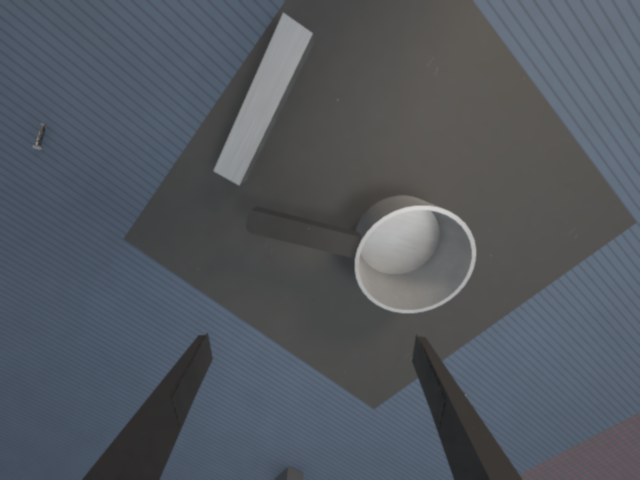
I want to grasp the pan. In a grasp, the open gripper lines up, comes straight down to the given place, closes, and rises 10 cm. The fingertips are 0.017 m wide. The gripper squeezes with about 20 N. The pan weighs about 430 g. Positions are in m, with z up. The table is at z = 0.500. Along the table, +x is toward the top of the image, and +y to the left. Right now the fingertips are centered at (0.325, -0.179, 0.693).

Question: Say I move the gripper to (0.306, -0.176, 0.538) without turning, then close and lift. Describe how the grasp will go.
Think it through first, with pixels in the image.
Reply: Open fingertips: (266, 250) and (363, 251)
Their height above the table: 0.038 m
Way in: clear.
The fingers overlap it by 0.027 m from their tips.
Width at the pads: 0.008 m
Once gripped, the pads press on it about 5° from head-on.
Weight: about 430 g
Center of mass: (397, 245), 0.048 m horizontally from the middle of where it's gripped
The pads can hold that.
Answer: It's held firmly, and lifts cleanly.

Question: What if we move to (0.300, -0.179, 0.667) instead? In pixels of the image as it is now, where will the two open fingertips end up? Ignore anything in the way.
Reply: (232, 347) and (396, 348)

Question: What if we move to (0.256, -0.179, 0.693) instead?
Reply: (227, 438) and (398, 440)
